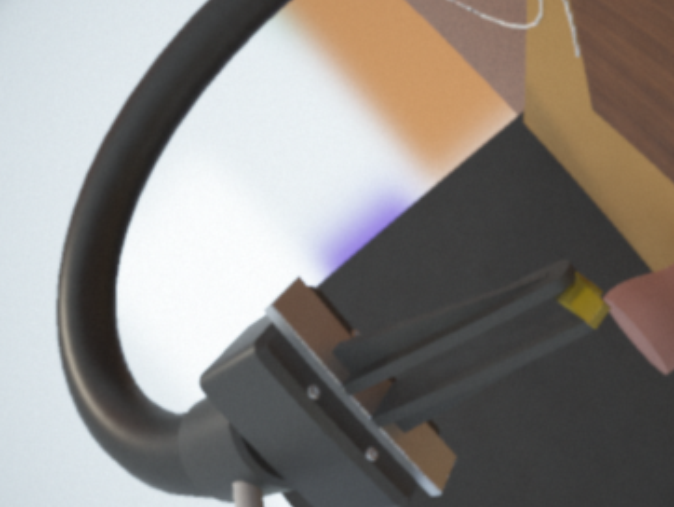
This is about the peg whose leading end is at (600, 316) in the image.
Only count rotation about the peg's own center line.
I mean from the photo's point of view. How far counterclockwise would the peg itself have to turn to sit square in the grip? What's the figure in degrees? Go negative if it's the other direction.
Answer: -18.0
